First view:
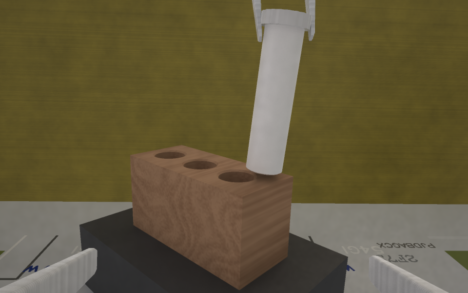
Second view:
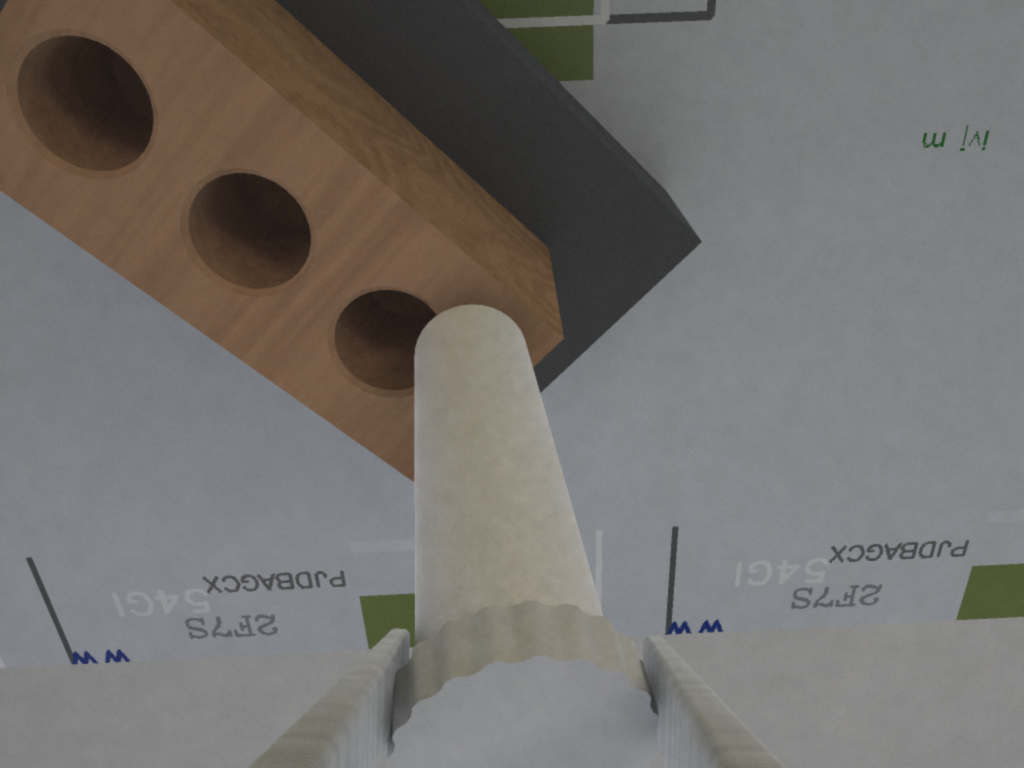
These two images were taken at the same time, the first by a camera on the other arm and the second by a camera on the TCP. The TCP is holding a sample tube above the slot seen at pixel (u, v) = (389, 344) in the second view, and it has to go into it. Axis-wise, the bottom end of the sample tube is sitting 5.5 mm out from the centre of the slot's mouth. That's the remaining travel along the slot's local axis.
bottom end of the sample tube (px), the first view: (263, 169)
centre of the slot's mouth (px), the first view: (236, 175)
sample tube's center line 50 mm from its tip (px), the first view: (273, 105)
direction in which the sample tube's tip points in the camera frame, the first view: [-0.12, 0.96, 0.24]
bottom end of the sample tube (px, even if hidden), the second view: (471, 354)
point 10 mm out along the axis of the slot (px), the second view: (384, 361)
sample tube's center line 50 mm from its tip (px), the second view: (486, 467)
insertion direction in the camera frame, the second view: [-0.03, -0.48, 0.88]
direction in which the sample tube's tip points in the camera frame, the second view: [-0.13, -0.47, 0.87]
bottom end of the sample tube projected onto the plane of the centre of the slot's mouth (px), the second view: (471, 345)
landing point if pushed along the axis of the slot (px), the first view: (263, 176)

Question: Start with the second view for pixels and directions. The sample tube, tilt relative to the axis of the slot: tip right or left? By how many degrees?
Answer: left, 5°

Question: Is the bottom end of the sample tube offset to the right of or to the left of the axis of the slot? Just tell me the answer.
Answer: right

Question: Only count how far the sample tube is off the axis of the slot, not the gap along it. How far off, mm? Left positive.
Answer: -20.6 mm
